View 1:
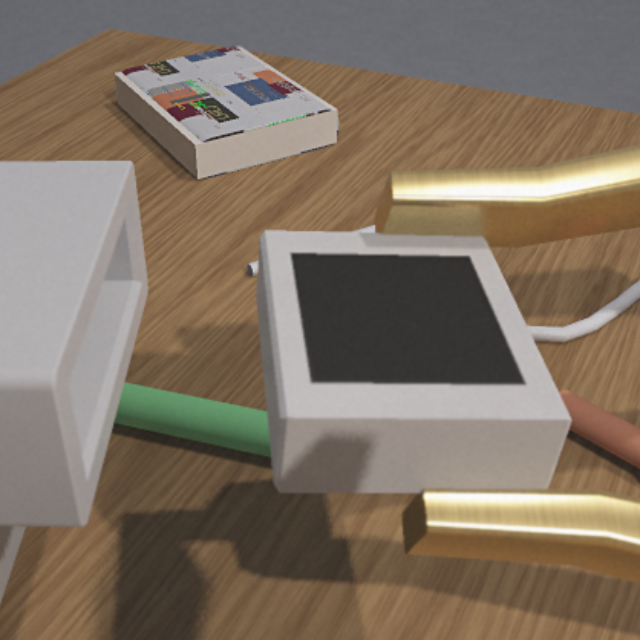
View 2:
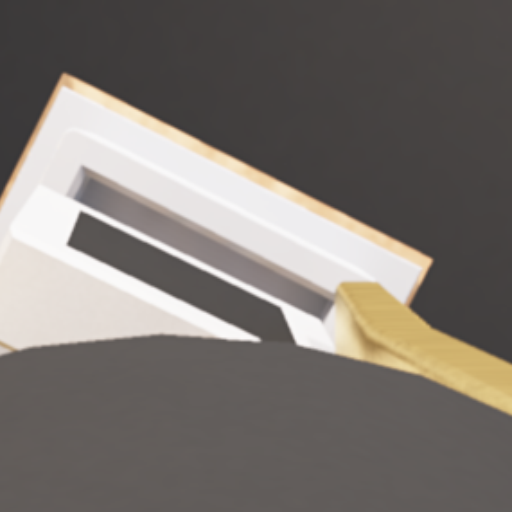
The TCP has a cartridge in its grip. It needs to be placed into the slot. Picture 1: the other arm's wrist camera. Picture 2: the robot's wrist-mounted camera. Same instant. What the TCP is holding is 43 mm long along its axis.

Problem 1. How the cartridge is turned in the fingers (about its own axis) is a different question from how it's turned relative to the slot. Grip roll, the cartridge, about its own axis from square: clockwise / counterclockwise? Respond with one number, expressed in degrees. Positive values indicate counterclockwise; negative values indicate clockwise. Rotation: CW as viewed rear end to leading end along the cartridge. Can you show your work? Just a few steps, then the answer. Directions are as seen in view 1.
Across its leading end, its midline runs from [263, 378] to [268, 315]
Square in the fingers, that would run from [263, 364] to [269, 330]
So it's rolled about 27° clockwise
So: -27

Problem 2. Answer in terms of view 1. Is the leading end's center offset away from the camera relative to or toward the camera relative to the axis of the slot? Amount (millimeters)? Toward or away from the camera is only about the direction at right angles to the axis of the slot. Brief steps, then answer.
Leading end at [266, 348], slot at [111, 324]
Gap along the axis ≈ 26.9 mm
Pushed straight in, it lands at [109, 346]
Its miss has a component of 1.8 px toward the camera
Scale that way ≈ 1.26 px/mm
Offset = 1.8 / 1.26 = 1.4 mm
So: 1.4 mm toward

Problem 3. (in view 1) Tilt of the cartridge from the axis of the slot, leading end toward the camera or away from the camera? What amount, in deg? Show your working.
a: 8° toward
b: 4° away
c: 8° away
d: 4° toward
Leading end at [266, 348]
30 mm back along its center line: [440, 350]
If it were straight, that would be at [445, 349]
The difference has a component of 3.4 px away from the camera
At about 0.8 px/mm, that's 3.4 / 0.8 = 4.2 mm
Its rear end leans asin(4.2 / 30) = 8° that way, so its leading end points toward the camera
So: a

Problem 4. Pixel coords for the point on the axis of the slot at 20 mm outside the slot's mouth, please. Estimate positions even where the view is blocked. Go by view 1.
[226, 325]

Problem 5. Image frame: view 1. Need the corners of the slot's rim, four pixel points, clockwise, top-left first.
[131, 207], [140, 280], [87, 468], [72, 385]

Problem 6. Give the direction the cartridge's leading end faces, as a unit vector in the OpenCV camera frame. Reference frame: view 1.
[-1.00, -0.01, -0.06]

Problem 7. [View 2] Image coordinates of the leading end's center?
[160, 292]

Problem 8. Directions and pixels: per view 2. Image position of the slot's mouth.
[189, 277]

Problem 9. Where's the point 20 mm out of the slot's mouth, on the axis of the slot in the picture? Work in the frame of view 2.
[186, 286]

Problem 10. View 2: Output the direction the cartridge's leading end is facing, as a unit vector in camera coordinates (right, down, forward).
[0.00, -0.15, 0.99]

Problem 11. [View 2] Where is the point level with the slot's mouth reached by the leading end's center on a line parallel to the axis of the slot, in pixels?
[168, 279]

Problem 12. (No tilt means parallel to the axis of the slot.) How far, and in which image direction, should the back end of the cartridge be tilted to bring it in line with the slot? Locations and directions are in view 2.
3° to the left

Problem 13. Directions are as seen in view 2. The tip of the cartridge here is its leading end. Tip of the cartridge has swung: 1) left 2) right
1
